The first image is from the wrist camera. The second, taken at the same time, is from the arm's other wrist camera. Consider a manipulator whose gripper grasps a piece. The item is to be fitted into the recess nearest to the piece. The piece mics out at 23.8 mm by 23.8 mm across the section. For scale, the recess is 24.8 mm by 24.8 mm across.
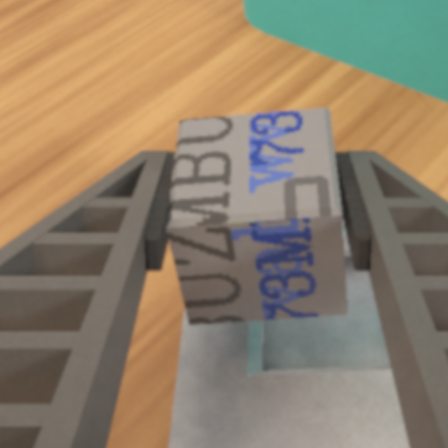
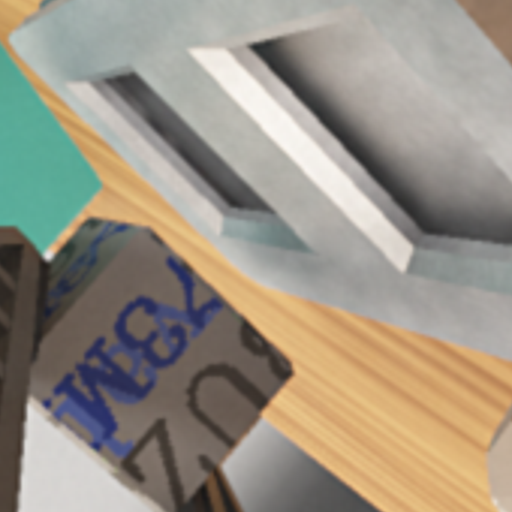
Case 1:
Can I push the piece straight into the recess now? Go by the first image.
Not yet. Shift the piece 10.4 mm right. Then guide it straight in.

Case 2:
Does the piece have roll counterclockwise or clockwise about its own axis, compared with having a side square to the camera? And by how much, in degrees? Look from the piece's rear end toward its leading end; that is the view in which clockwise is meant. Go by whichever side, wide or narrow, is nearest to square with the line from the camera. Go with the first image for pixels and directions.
clockwise, 6 degrees
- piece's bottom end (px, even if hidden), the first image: (267, 264)
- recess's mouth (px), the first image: (334, 298)
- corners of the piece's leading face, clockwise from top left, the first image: (203, 220), (331, 211), (342, 314), (195, 324)
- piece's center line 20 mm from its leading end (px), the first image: (254, 170)
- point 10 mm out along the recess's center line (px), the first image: (331, 257)
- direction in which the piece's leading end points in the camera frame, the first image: [0.10, 0.80, 0.59]
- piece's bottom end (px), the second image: (188, 284)
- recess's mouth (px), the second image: (181, 162)
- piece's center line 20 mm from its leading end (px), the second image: (75, 414)
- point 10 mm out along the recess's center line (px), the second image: (124, 226)
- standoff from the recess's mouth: 9.8 mm
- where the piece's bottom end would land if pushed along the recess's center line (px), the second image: (242, 222)
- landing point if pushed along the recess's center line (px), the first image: (273, 304)
